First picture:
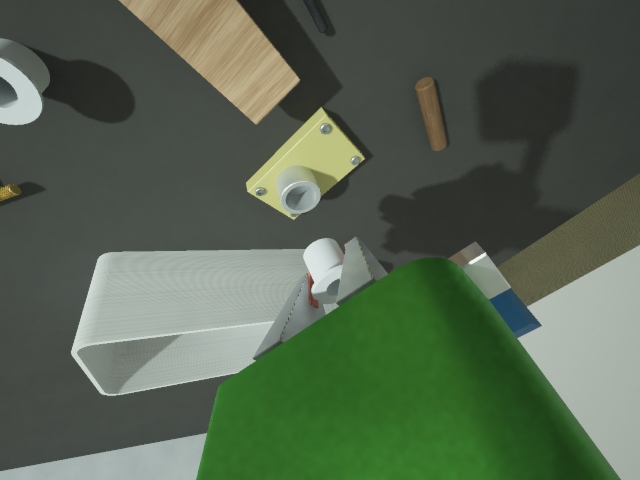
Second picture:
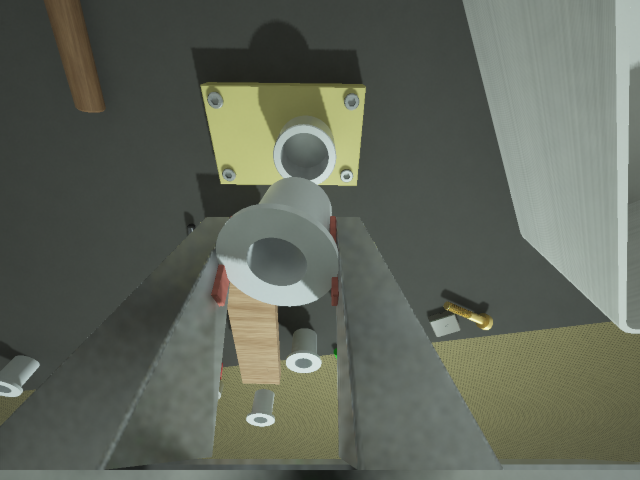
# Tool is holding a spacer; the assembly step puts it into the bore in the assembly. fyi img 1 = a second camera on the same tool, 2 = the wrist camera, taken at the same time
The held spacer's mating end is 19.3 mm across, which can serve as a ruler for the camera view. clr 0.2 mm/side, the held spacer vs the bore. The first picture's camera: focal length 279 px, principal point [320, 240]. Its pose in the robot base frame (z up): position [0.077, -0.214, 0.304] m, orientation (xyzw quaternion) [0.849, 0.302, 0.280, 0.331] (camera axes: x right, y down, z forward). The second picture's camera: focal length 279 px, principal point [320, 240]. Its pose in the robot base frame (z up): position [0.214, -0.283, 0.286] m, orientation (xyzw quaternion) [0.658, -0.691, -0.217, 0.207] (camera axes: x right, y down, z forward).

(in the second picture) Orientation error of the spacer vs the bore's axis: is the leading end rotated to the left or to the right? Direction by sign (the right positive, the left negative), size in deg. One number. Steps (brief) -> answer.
Leading end at [297, 209]
20 mm back along its center line: [280, 253]
If it were straight, that would be at [291, 254]
The difference has a component of 10.6 px to the left
At about 4.58 px/mm, that's 10.6 / 4.58 = 2.3 mm
Its back end leans asin(2.3 / 20) = 7° that way, so its leading end points to the right
=> +7
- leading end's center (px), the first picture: [320, 252]
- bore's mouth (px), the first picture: [301, 198]
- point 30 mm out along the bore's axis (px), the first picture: [313, 233]
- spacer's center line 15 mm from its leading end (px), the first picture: [332, 273]
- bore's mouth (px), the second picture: [304, 158]
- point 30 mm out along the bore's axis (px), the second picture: [300, 189]
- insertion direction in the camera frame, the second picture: [0.00, -0.57, 0.82]
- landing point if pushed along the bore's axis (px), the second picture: [304, 157]
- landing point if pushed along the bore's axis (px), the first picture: [301, 198]
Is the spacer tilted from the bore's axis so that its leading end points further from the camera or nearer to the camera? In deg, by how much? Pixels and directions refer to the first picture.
3 deg further
